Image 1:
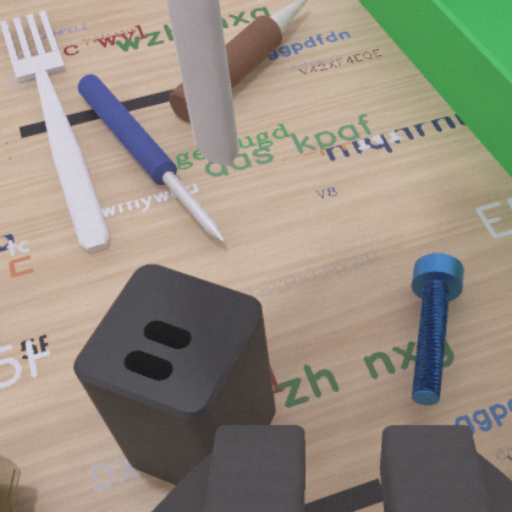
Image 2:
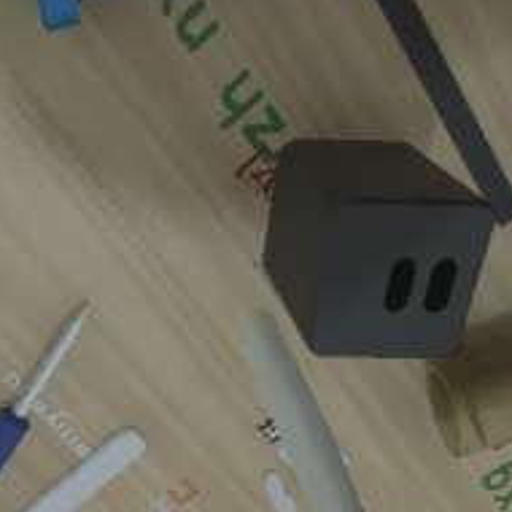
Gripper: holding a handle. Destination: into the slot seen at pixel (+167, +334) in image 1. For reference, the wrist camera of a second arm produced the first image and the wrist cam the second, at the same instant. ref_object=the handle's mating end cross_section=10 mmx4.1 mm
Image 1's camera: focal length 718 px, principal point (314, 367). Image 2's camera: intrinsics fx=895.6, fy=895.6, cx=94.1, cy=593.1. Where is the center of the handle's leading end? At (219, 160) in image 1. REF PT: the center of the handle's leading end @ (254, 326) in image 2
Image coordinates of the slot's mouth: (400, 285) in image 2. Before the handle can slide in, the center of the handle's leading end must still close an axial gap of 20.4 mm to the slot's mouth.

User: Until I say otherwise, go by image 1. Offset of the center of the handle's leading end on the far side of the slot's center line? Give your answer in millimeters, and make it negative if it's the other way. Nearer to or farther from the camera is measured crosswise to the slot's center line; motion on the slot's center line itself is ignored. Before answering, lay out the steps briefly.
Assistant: Image 1: leading end at (219, 160), slot at (167, 334)
Image 2: leading end at (254, 326), slot at (400, 285)
Let g be the gap along the axis, d the offset away from image 1's camera, and s the offset to the right in image 1
s ≈ 20.0 mm
In image 1 it looks 32.0 mm out along the axis: 0.58 g + 0.81 d - 0.09 s = 32.0
In image 2 it looks -22.8 mm across the axis (right is positive): -0.98 d + 0.19 s = -22.8
Solving: g = 20.4 mm, d = 27.1 mm
Answer: 27.1
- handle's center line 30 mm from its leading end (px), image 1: (197, 33)
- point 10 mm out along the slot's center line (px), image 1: (157, 308)
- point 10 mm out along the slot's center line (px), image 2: (415, 303)
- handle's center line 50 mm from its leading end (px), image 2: (319, 466)
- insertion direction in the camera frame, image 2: [-0.04, -0.63, 0.78]
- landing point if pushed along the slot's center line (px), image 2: (236, 287)
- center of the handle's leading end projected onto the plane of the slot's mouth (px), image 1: (230, 224)
